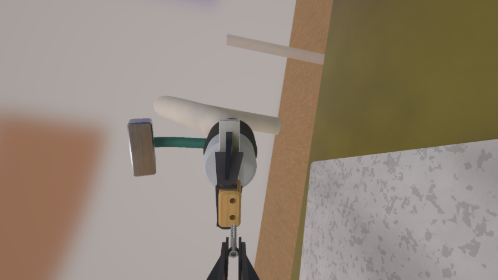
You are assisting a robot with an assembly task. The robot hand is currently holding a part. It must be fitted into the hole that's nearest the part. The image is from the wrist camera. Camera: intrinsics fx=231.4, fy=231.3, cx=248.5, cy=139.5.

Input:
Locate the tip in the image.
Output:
(233, 226)
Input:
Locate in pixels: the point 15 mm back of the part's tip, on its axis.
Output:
(233, 242)
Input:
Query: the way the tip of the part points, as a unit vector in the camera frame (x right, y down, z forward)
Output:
[-0.06, -0.31, 0.95]
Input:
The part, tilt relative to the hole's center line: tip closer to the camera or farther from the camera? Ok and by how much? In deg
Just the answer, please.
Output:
0°
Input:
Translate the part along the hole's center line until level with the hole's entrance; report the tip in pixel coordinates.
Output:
(233, 215)
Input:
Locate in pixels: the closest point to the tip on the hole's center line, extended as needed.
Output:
(232, 228)
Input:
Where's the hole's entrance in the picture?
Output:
(232, 217)
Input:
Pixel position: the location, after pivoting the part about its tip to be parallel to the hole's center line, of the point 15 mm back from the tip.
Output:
(233, 242)
